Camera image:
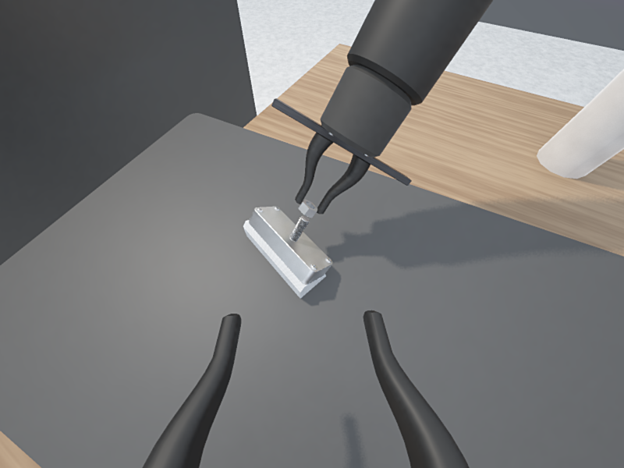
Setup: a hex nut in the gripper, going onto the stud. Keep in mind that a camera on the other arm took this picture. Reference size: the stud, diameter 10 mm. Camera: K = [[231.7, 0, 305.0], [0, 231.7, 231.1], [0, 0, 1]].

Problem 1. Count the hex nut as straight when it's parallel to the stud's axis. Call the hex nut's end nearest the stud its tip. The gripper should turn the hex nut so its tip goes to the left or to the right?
So the tip goes to the right.
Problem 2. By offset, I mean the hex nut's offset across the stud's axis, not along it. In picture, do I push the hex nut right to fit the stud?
Yes
